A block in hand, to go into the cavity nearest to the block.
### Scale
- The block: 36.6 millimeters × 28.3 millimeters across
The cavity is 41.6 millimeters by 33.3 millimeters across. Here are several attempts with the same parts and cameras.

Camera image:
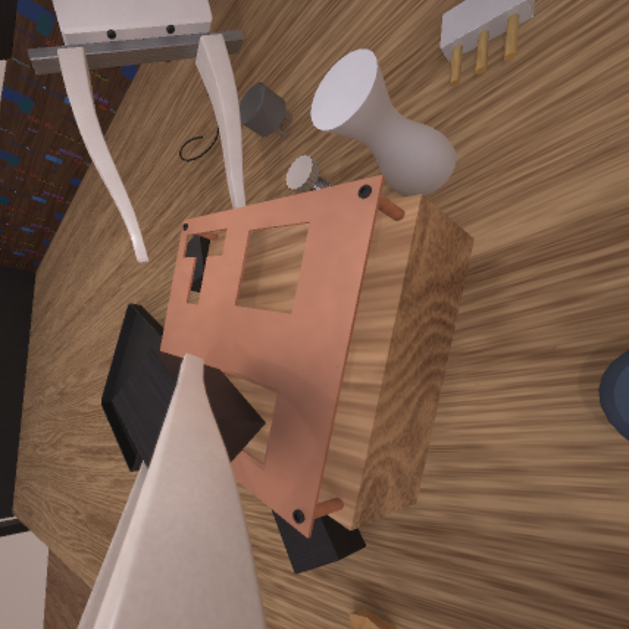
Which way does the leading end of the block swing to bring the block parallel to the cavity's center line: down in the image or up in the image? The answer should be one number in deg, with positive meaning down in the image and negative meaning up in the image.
-5

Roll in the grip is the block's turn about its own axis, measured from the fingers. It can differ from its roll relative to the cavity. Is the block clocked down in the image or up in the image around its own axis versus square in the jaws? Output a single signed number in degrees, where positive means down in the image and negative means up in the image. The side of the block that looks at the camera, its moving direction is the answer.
7

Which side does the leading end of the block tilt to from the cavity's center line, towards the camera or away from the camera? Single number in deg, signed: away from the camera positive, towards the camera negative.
19
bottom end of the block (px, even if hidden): (224,415)

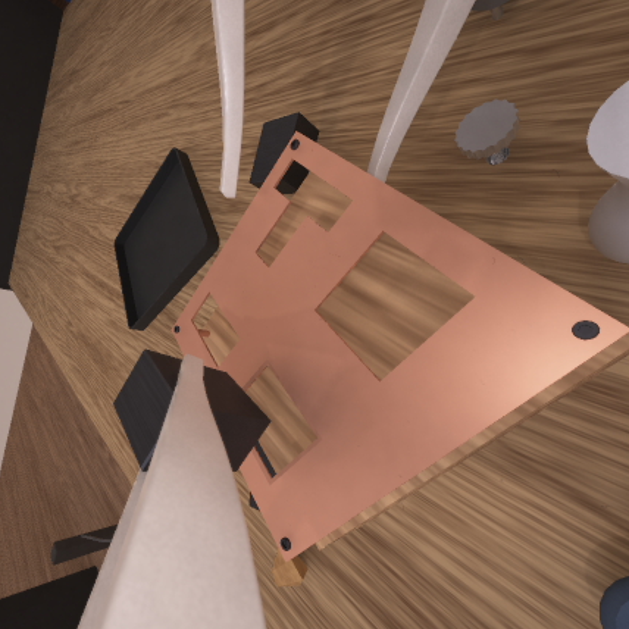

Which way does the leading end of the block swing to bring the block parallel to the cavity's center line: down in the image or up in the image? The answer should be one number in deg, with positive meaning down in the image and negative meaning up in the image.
-9

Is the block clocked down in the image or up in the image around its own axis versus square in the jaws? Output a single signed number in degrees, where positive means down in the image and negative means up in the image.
0

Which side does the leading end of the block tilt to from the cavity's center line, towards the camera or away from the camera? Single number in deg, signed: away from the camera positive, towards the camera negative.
4
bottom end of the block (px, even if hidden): (232,418)

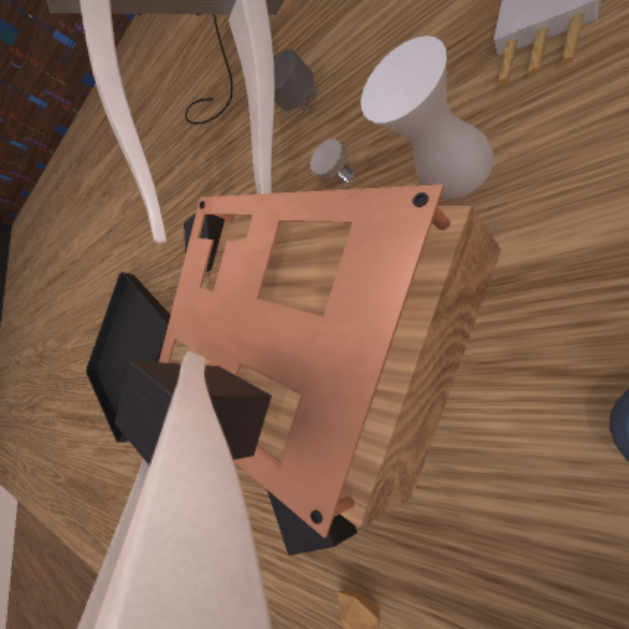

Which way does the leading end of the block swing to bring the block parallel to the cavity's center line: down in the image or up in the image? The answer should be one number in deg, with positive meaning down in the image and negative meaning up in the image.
0

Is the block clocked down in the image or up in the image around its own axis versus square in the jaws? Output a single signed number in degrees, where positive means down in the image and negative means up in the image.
-14

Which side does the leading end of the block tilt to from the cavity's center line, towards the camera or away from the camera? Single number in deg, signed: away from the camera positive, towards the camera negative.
0
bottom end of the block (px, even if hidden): (236,407)

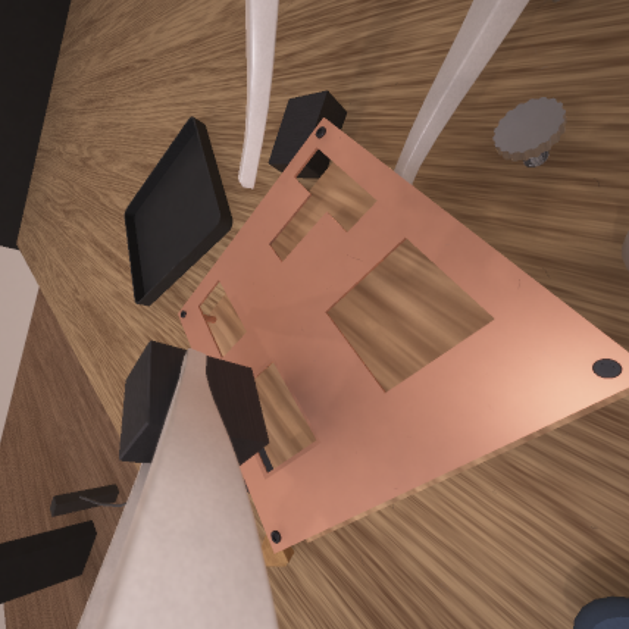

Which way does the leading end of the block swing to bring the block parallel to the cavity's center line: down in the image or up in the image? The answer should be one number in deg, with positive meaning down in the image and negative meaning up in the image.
-13

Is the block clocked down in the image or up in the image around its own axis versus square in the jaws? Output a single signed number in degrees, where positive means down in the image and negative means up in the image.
21

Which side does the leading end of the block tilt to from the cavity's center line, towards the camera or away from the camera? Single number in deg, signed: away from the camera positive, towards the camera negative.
-11
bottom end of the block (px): (243,419)

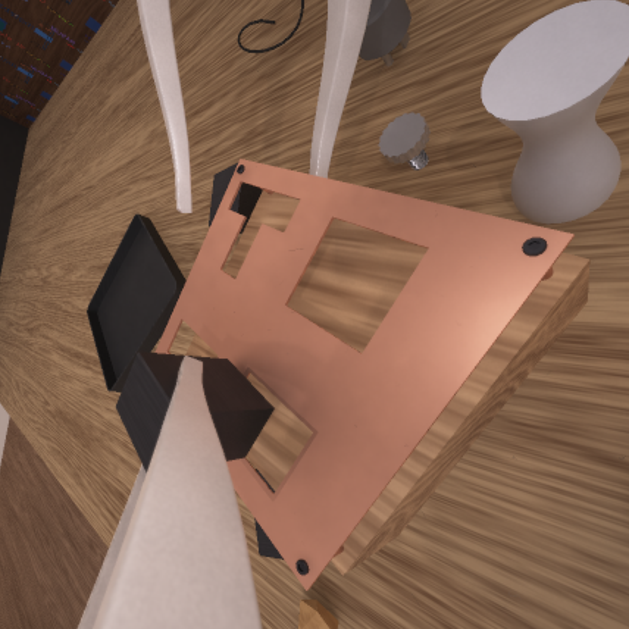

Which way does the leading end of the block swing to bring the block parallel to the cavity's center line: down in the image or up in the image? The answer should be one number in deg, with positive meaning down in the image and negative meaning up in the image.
1

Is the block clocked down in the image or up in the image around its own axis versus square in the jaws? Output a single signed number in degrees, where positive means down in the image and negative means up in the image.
2

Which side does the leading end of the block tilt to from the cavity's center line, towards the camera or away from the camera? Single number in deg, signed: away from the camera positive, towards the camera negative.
-1
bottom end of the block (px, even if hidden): (237,405)

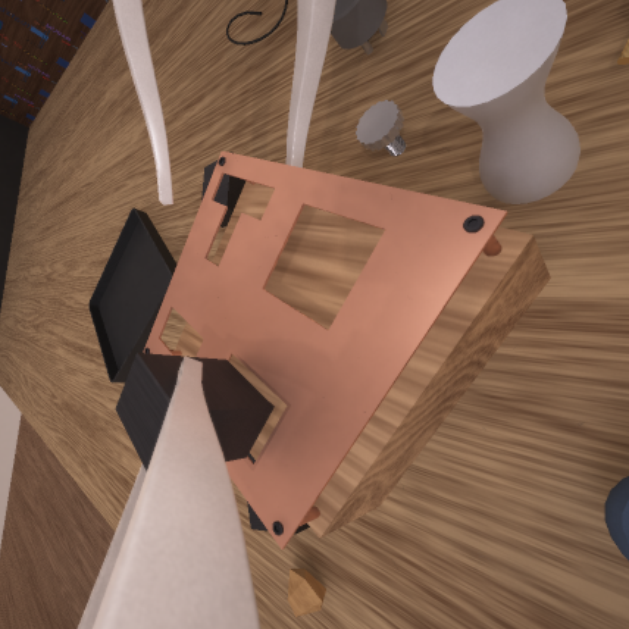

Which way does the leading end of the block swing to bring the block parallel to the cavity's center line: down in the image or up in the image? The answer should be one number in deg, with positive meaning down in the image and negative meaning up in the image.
0

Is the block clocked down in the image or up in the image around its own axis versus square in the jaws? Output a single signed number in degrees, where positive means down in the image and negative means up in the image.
0

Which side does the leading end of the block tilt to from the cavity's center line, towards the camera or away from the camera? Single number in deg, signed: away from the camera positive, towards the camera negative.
0
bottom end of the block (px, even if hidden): (237,406)

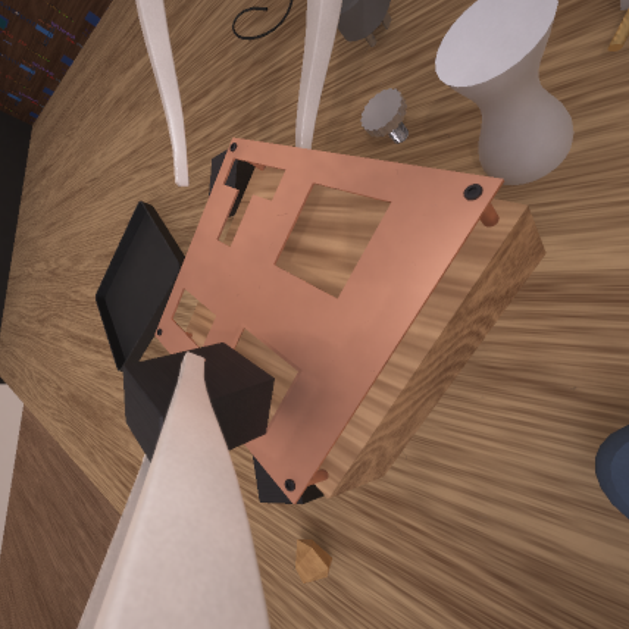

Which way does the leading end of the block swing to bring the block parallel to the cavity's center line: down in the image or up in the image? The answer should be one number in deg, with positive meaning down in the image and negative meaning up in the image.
16

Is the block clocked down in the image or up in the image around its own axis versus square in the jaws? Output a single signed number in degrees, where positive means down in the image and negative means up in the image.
-7

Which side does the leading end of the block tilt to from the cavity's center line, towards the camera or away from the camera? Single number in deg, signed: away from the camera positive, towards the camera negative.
-10
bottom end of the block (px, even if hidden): (245,385)

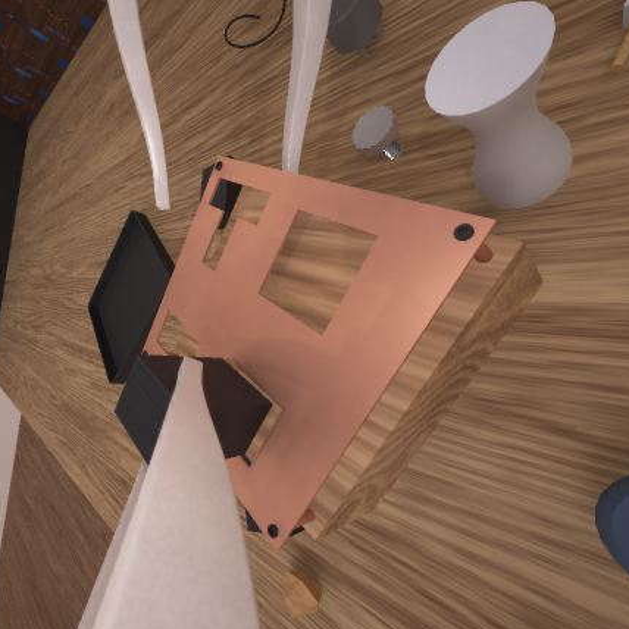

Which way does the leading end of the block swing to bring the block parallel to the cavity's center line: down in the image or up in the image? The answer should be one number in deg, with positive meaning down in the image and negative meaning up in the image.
2

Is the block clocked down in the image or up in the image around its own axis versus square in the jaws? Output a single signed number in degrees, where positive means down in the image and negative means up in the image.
0

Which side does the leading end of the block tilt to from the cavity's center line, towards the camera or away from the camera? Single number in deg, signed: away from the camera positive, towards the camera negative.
4
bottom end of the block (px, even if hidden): (234,403)
